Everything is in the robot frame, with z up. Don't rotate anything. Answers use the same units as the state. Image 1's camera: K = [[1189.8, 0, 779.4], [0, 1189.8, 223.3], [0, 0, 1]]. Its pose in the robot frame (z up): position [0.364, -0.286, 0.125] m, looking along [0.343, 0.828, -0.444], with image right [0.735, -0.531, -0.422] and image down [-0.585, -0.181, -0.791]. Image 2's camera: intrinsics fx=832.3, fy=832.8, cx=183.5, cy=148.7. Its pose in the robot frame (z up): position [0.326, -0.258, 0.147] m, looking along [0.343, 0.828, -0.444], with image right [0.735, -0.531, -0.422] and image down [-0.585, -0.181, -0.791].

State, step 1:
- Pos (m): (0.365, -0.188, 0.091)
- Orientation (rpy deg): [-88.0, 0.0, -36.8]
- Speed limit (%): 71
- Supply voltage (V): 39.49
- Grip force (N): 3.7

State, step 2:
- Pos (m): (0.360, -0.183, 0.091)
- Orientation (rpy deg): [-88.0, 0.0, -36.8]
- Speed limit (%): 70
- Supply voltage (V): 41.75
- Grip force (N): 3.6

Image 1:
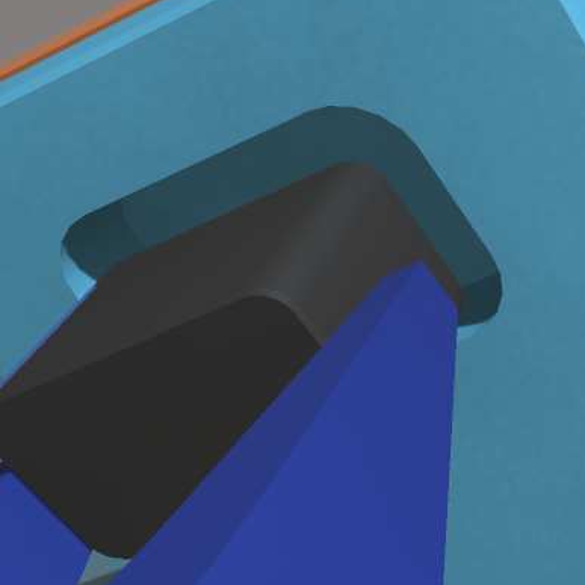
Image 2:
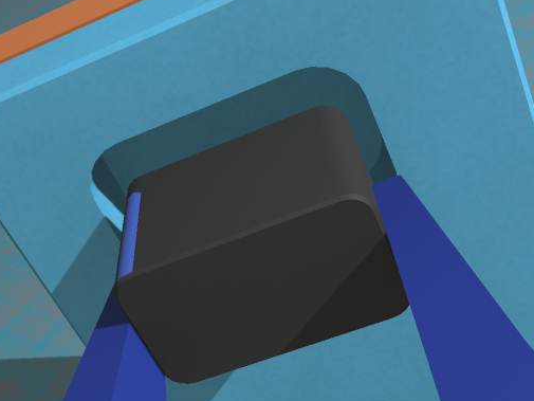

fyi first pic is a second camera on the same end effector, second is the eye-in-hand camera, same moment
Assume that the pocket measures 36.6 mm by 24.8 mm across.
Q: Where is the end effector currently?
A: (0.360, -0.183, 0.091)

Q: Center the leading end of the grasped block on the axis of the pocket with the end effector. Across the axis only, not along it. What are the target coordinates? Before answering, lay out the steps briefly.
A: Now at (0.360, -0.183, 0.091)
Move by (-0.001, 0.000, 0.001)
x: 0.360 - 0.001 = 0.359
y: -0.183 + 0.000 = -0.183
z: 0.091 + 0.001 = 0.092
Final answer: (0.359, -0.183, 0.092)
